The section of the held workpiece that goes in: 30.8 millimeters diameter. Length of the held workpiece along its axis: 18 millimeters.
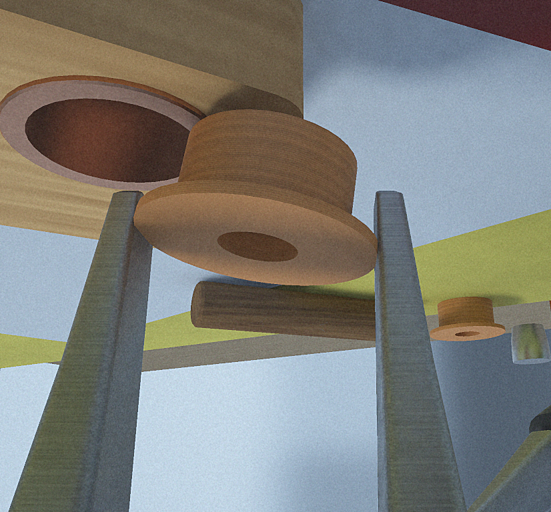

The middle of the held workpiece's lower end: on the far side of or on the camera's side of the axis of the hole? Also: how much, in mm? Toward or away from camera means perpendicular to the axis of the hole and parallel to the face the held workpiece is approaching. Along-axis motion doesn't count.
10 mm to the camera's side

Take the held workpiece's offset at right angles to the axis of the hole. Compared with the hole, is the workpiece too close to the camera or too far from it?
Too close

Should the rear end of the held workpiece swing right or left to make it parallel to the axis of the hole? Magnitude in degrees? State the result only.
8° right

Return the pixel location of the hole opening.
(117, 146)

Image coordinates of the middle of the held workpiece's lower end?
(273, 158)

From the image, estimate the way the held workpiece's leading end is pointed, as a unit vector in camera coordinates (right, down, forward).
[0.12, -0.93, 0.35]

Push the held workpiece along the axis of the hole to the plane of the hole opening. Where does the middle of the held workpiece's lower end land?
(274, 136)

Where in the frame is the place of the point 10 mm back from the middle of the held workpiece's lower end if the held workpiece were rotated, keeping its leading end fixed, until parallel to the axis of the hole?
(272, 208)

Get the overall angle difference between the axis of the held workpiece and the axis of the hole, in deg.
8
